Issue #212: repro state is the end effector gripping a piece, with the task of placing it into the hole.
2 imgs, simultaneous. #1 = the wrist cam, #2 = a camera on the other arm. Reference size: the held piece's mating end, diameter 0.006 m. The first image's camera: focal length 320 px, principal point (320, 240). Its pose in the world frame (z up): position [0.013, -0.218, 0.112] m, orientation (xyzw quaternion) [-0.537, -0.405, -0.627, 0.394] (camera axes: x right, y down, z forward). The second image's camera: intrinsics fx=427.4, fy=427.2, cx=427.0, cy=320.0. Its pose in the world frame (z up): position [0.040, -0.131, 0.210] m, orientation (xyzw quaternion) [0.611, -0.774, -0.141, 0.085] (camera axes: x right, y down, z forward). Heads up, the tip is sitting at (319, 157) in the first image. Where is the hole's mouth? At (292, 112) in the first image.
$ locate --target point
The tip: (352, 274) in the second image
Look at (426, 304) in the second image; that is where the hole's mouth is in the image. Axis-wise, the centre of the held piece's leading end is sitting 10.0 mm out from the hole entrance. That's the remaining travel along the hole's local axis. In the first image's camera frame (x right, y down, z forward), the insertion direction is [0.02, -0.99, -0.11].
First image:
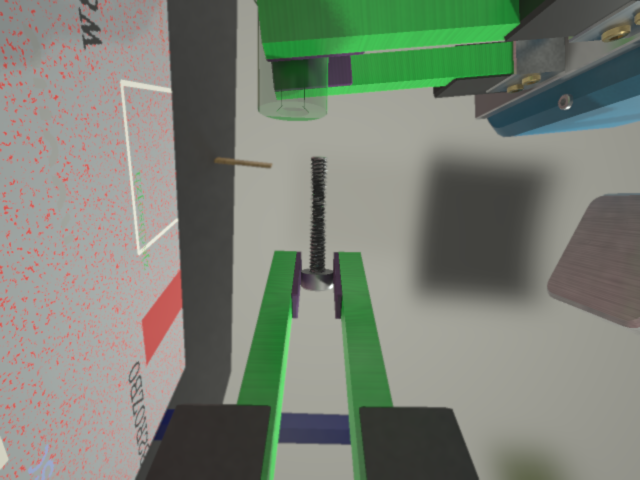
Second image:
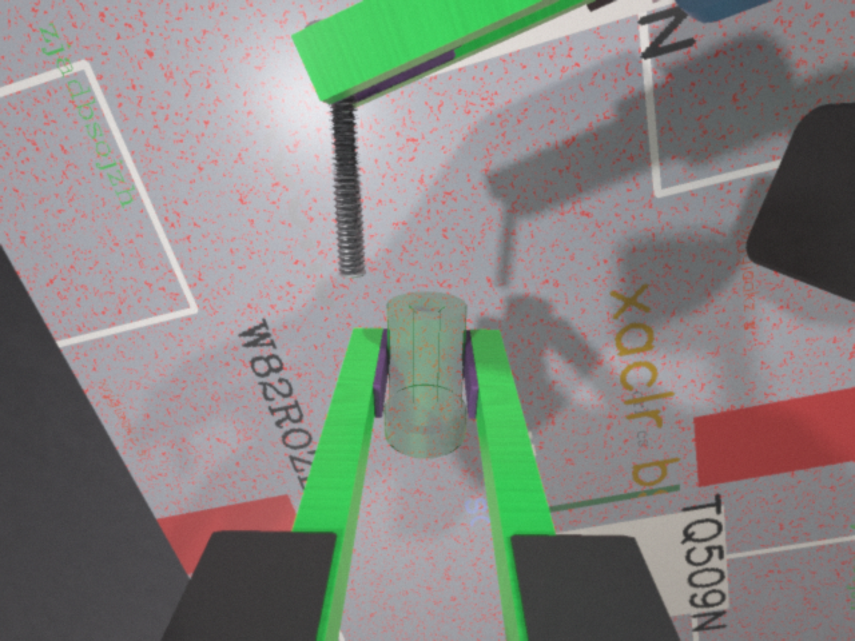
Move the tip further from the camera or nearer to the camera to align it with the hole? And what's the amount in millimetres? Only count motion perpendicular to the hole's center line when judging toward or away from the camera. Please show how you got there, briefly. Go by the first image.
The first image: tip at (319, 157), hole at (292, 112)
The second image: tip at (352, 274), hole at (426, 304)
Let g be the gap along the axis, d the offset away from the first image's camera, and s the offset to the right in the first image
s ≈ 8.3 mm
In the first image it looks 13.8 mm out along the axis: 0.96 g + 0.26 d - 0.01 s = 13.8
In the second image it looks -16.1 mm across the axis (right is positive): -1.0 d + 0.01 s = -16.1
Solving: g = 10.1 mm, d = 16.2 mm
Answer: 16.2 mm nearer
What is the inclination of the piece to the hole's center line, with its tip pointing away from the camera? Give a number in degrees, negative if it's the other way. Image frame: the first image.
0
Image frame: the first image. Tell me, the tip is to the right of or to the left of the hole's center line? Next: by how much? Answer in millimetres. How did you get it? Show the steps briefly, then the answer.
Tip at (319, 157), hole at (292, 112)
Gap along the axis ≈ 10.0 mm
Pushed straight in, it lands at (319, 126)
Its miss has a component of 26.8 px to the right
Scale that way ≈ 3.24 px/mm
Offset = 26.8 / 3.24 = 8.3 mm
Answer: 8.3 mm right
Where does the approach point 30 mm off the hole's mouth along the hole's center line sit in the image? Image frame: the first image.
(292, 218)
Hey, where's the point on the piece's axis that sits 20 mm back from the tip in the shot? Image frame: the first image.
(318, 216)
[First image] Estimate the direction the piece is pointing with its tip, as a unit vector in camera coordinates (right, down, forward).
[0.02, -0.99, -0.11]
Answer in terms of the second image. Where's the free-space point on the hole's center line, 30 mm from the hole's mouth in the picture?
(428, 174)
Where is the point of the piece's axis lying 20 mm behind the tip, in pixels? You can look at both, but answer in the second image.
(346, 176)
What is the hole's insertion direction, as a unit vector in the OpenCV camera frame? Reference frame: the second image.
[-0.01, 0.92, 0.39]
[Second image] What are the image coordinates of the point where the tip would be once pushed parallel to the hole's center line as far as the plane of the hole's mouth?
(354, 317)
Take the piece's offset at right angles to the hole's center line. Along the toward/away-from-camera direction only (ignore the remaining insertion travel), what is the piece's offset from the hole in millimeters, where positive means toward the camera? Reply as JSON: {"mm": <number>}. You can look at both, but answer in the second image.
{"mm": 7.0}
